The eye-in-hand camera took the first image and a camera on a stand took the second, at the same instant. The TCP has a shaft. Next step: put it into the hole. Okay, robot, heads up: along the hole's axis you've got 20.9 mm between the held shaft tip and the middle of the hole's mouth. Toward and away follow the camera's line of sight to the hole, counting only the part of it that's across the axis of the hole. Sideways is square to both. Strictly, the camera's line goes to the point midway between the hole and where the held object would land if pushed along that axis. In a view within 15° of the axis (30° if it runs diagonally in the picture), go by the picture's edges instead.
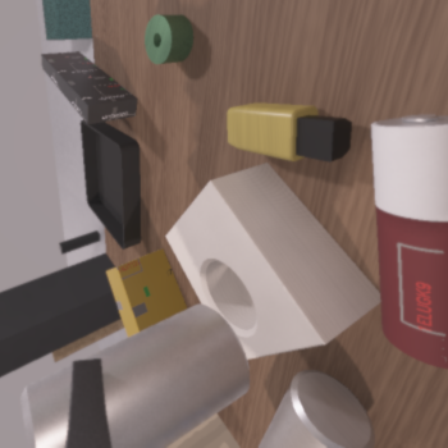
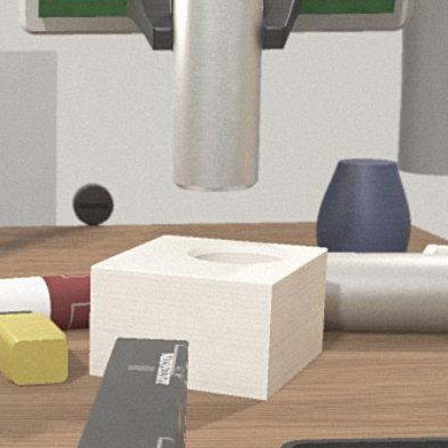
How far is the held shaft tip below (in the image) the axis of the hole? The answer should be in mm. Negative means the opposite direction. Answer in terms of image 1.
13.3
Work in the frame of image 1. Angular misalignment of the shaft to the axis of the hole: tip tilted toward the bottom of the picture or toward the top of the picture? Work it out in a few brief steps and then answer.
Tip at (221, 344)
50 mm back along its center line: (96, 415)
If it were straight, that would be at (97, 420)
The difference has a component of 5.8 px toward the top of the picture
At about 4.27 px/mm, that's 5.8 / 4.27 = 1.4 mm
Its back end leans asin(1.4 / 50) = 2° that way, so its tip points toward the bottom of the picture
Final answer: Down
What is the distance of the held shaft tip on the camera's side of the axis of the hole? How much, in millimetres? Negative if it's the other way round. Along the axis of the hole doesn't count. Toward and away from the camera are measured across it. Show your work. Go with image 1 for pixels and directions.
Image 1: tip at (221, 344), hole at (225, 296)
Image 2: tip at (215, 186), hole at (238, 254)
Let g be the gap along the axis, d the offset away from image 1's camera, and s the offset downward in image 1
s ≈ 13.3 mm
In image 1 it looks 10.4 mm out along the axis: 0.84 g + 0.54 d - 0.03 s = 10.4
In image 2 it looks -8.8 mm across the axis (right is positive): 0.97 d + 0.26 s = -8.8
Solving: g = 21.0 mm, d = -12.6 mm
Final answer: 12.6
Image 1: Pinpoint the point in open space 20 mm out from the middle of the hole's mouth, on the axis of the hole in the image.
(190, 314)
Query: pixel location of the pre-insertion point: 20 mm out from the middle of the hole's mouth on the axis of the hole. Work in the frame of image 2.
(240, 195)
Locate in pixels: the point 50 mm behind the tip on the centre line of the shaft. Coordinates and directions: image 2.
(217, 39)
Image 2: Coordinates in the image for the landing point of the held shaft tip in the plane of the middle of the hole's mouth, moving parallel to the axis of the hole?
(212, 245)
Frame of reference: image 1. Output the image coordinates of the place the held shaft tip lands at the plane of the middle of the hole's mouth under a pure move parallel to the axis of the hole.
(260, 320)
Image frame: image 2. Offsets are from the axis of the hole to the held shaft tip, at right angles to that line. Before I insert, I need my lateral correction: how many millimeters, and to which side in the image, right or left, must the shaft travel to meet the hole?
8.7 mm, right
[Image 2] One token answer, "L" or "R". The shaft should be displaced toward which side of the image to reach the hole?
R
